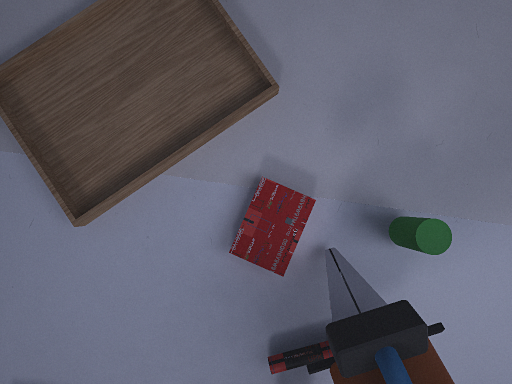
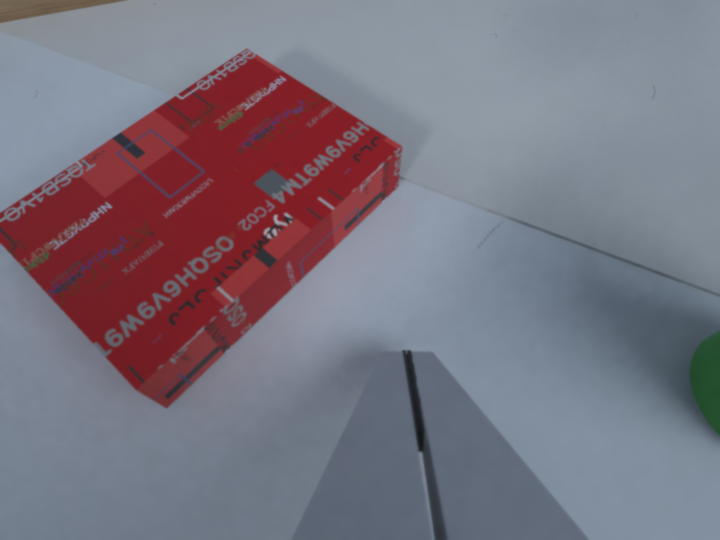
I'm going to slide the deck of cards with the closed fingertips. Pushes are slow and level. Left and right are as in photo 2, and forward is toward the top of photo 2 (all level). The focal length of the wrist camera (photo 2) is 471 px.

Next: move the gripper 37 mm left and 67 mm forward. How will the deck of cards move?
It slides, and turns counterclockwise by about 35° (seen from above).
